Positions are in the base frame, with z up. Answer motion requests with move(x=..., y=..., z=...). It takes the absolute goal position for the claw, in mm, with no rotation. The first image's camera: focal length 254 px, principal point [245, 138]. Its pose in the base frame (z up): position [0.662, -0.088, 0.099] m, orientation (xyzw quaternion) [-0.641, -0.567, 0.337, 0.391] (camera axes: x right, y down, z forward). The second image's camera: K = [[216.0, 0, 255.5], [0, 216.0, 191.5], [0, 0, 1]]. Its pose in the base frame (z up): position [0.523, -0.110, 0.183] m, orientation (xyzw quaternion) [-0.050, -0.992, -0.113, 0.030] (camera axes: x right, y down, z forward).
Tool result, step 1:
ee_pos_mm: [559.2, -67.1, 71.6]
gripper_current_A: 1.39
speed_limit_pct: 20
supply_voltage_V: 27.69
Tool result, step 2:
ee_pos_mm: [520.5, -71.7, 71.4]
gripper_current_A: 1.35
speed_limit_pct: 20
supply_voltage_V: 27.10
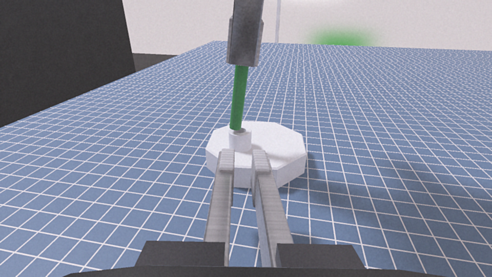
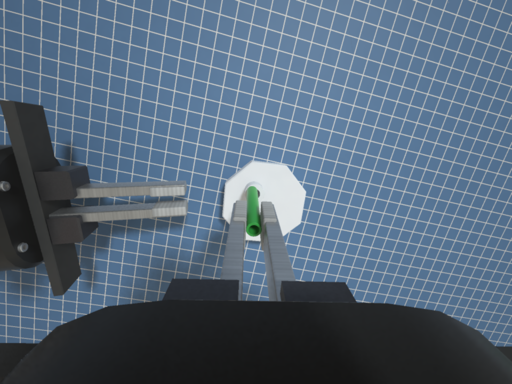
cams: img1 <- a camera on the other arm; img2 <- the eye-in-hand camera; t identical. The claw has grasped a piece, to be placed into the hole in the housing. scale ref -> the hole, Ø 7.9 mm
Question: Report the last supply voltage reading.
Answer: 27.10 V
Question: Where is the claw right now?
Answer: [520.5, -71.7, 71.4]
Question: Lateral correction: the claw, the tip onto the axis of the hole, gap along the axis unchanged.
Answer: move(x=518.6, y=-68.5, z=71.4)
